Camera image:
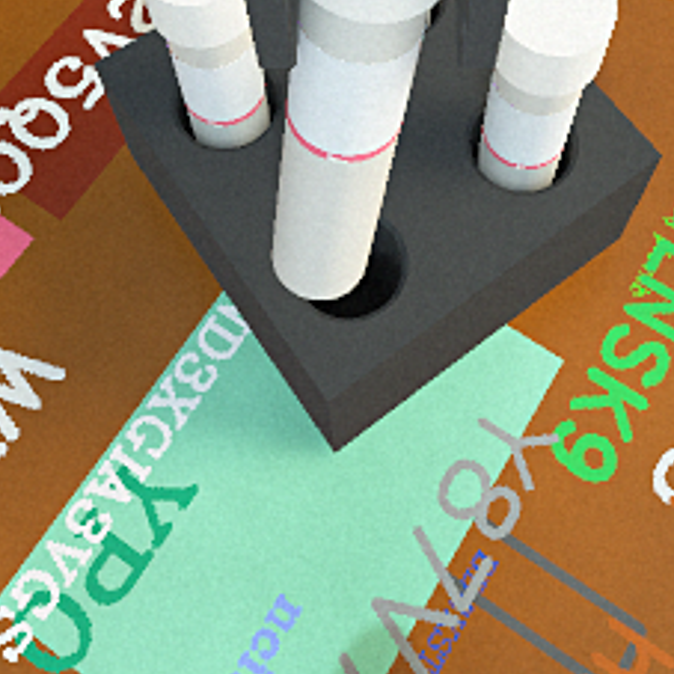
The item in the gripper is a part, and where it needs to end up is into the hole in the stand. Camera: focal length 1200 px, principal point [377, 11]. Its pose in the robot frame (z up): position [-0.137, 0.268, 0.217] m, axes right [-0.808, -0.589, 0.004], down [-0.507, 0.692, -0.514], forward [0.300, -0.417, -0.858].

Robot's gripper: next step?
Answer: Tilt the part's top 7° left and 6° closer to the camera, pivoting on its tip. Shift the part 4.2 mm right and 4.8 mm farther from the camera. Then guide it straight in.
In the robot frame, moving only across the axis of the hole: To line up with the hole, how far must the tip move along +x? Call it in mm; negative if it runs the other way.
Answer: 0.0
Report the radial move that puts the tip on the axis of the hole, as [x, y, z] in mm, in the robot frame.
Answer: [0.0, -6.4, 0.0]
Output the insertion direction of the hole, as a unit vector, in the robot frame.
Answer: [0.00, 0.00, -1.00]
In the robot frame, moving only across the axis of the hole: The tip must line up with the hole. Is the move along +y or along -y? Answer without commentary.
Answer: -y
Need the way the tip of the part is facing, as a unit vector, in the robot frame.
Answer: [0.02, 0.15, -0.99]
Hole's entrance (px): [348, 262]
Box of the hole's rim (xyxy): [293, 211, 402, 316]
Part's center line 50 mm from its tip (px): [354, 54]
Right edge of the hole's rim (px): [402, 258]
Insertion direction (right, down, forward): [0.00, 0.51, 0.86]
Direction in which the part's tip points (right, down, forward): [-0.11, 0.60, 0.79]
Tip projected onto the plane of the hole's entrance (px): [323, 296]
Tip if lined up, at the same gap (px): [346, 223]
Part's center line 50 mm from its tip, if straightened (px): [300, 97]
